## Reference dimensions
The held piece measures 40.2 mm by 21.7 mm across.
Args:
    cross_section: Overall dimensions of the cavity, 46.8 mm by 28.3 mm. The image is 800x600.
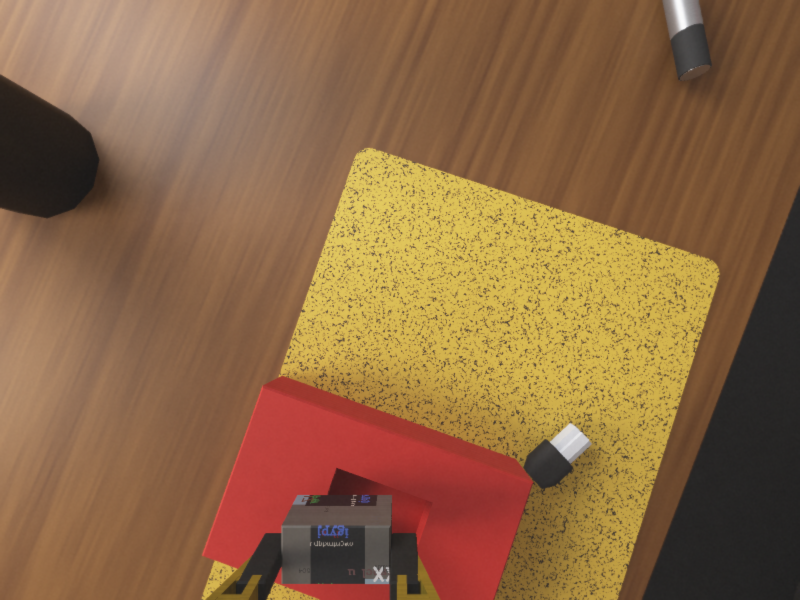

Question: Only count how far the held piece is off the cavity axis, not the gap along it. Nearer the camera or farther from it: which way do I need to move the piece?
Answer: Farther from it.
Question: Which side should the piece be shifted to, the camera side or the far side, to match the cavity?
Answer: The far side, 1.2 mm.
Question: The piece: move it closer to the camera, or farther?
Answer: Farther
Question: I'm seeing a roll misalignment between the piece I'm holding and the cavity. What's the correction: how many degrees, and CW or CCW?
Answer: 19° CW
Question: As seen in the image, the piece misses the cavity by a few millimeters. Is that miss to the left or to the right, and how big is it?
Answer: To the left, 12.1 mm
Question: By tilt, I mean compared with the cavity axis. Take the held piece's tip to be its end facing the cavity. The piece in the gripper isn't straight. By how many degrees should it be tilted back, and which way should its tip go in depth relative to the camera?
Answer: 2°, tip away from the camera
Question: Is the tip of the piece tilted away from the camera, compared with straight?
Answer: No
